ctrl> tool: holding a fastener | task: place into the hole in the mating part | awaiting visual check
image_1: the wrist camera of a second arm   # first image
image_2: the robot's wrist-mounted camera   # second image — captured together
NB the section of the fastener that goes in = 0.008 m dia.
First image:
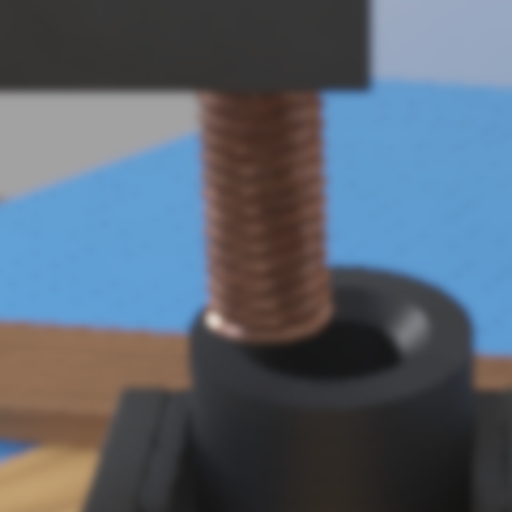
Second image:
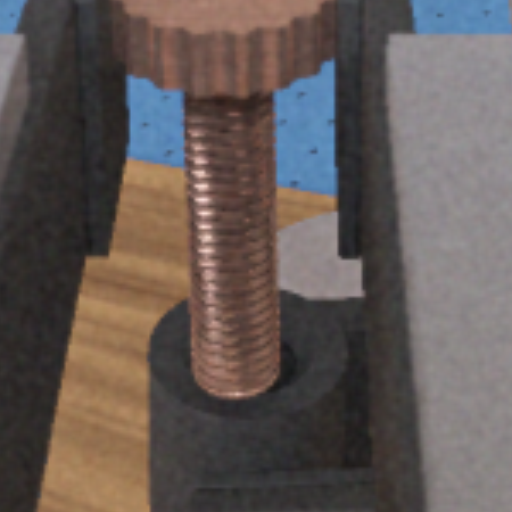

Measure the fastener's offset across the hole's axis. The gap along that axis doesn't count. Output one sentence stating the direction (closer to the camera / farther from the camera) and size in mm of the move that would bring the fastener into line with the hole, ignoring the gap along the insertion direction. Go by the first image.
Move it 0.9 mm closer to the camera.
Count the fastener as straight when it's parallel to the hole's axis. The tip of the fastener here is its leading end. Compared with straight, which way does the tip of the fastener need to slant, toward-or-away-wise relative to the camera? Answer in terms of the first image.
Away from the camera
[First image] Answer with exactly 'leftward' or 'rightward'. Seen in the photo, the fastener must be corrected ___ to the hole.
rightward
